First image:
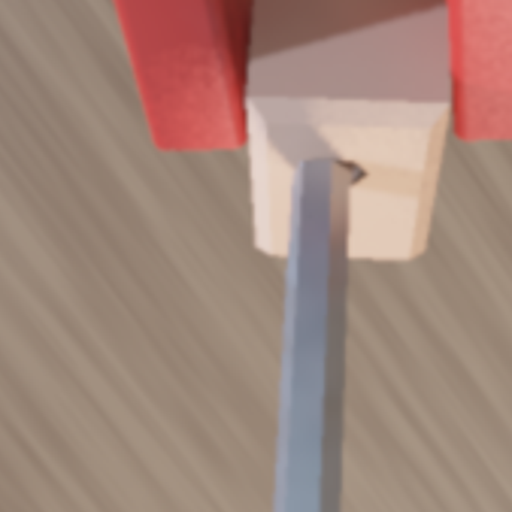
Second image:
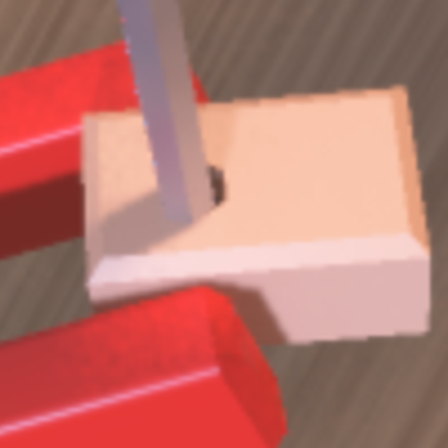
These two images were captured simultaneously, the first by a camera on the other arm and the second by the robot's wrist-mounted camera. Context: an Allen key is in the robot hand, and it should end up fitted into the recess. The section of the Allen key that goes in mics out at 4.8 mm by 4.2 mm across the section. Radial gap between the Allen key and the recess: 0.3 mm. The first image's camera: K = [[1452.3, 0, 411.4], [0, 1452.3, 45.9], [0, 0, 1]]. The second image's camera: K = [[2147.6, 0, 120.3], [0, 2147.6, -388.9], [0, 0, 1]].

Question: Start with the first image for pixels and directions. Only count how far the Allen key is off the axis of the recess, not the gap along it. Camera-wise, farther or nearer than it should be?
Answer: Nearer

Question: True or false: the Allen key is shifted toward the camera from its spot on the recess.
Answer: True

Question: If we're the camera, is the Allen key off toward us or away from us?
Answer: toward us

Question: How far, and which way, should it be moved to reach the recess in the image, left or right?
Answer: 1.2 mm right

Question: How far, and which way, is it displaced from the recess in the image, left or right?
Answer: 1.2 mm left

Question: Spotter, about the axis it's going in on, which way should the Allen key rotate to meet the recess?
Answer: Clockwise

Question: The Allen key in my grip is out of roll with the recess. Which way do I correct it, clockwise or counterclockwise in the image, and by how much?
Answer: Clockwise, by 10.0°.
